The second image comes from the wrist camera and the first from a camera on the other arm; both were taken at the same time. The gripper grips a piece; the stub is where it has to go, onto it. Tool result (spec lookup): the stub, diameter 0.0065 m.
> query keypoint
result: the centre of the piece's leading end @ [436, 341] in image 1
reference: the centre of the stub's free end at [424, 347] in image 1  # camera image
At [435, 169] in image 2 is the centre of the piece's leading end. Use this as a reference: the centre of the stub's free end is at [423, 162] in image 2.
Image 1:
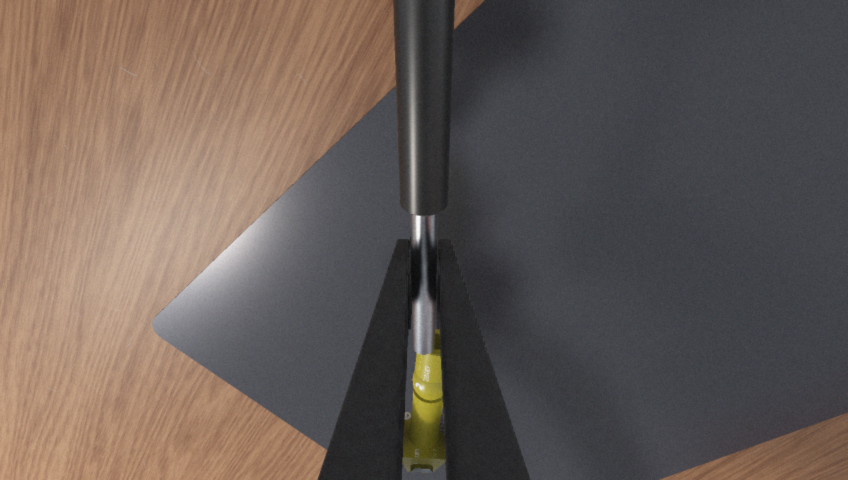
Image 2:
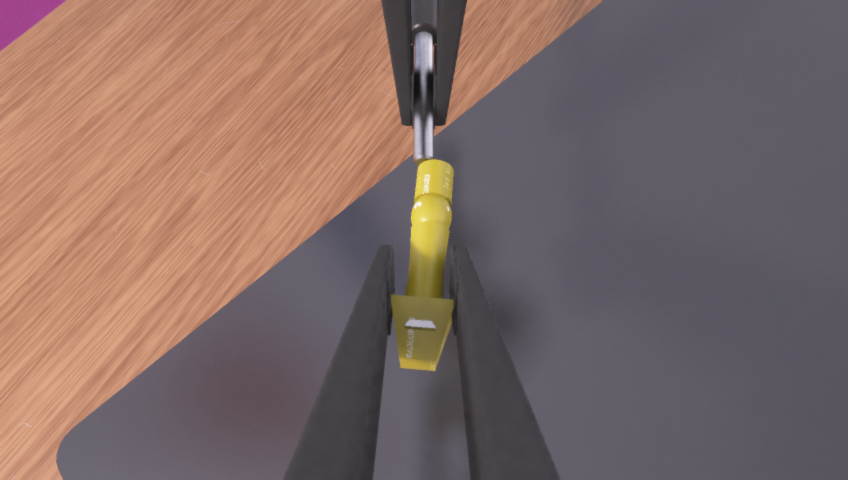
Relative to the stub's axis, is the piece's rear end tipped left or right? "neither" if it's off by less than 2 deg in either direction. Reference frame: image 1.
left
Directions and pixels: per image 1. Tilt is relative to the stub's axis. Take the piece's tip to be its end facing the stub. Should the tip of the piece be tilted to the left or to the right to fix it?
The tip should be tilted to the left.
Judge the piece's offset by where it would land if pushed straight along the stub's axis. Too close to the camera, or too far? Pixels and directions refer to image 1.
Too far.
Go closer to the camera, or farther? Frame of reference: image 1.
Closer.
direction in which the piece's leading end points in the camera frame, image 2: [0.09, -0.88, 0.46]
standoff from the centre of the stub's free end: 0.07 cm
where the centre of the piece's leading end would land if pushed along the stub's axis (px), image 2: [435, 167]
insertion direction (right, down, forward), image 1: [0.00, -0.79, -0.61]
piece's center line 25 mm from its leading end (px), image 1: [428, 395]
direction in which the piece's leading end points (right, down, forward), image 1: [0.09, -0.83, -0.55]
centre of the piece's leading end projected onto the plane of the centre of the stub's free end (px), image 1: [436, 339]
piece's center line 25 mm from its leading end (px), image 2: [429, 240]
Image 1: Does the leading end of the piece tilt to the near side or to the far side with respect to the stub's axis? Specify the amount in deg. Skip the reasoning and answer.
far side, 4 deg
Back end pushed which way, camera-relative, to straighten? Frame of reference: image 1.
Away from the camera.
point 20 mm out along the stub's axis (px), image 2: [423, 220]
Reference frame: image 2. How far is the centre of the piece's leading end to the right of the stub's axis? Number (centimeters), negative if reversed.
0.38
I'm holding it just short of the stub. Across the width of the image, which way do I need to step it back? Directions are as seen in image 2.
To the left.
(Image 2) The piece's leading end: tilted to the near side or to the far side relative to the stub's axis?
far side
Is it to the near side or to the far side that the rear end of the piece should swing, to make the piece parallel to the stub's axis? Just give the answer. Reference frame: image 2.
far side
